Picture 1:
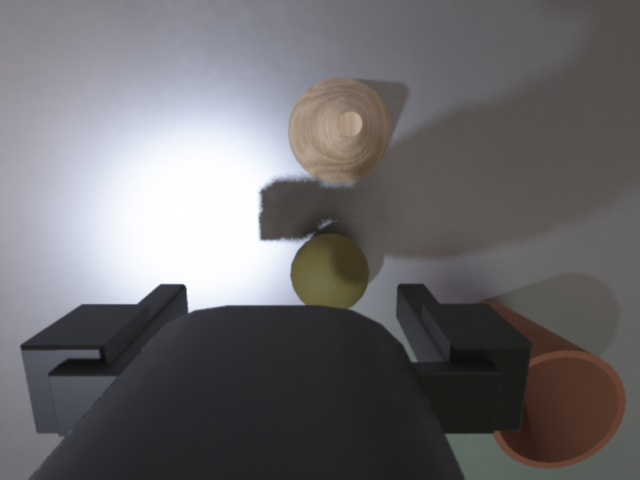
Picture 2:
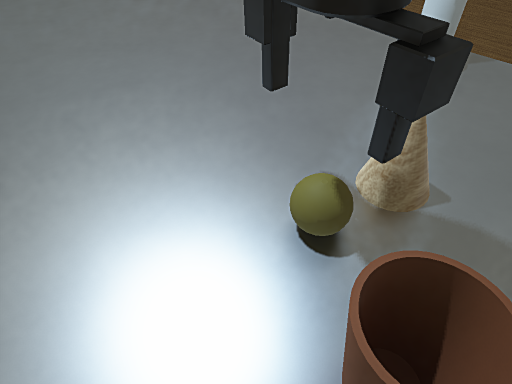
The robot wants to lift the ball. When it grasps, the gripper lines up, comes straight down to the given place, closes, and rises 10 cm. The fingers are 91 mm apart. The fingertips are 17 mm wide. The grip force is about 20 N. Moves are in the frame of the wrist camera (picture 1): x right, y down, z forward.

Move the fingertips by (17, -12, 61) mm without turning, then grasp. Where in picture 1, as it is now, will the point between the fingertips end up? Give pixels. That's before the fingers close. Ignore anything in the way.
(327, 264)

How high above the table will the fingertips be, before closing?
28 mm

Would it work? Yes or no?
Yes

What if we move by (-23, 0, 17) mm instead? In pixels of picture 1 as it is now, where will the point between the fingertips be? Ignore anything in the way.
(247, 295)

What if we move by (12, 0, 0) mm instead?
(320, 301)
